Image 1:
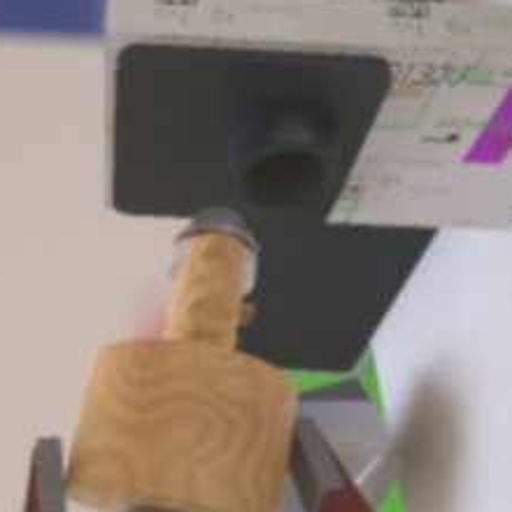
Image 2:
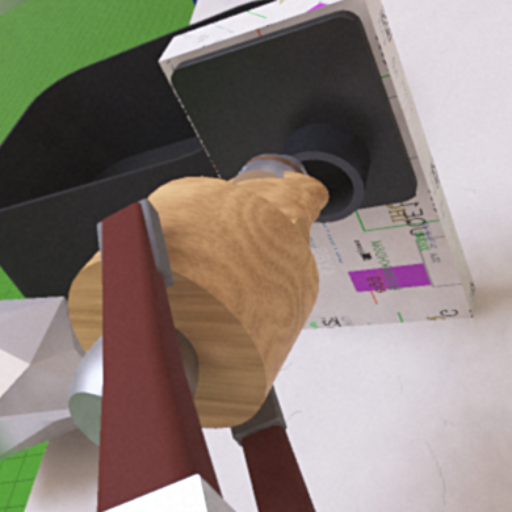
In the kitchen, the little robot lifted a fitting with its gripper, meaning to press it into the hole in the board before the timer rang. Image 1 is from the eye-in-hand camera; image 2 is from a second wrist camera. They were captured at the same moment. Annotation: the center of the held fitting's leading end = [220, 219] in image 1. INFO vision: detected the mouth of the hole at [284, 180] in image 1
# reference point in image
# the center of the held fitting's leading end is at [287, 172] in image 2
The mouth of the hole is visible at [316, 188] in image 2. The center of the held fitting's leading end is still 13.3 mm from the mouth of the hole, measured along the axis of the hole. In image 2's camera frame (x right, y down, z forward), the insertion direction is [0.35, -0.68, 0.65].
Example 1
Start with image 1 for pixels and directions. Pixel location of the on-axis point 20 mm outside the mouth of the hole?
[288, 243]
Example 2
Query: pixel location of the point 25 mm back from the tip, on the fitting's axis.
[205, 305]
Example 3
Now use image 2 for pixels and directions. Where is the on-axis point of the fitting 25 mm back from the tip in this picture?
[253, 218]
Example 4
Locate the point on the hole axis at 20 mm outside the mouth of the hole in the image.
[304, 230]
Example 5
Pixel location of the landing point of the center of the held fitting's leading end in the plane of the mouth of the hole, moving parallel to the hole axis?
[296, 146]
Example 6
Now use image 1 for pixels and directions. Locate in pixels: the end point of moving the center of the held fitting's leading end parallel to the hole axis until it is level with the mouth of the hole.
[220, 178]
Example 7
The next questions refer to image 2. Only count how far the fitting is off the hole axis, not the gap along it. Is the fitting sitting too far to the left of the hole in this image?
Yes
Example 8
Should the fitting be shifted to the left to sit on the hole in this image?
No
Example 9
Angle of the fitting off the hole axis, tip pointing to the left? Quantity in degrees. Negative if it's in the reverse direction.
-10
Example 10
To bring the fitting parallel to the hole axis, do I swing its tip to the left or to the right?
Left
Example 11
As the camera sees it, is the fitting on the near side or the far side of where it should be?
the near side
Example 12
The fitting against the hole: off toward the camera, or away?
toward the camera
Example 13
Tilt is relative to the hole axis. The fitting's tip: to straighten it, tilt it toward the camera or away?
Toward, by 3°.
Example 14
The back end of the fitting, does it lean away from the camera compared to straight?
No
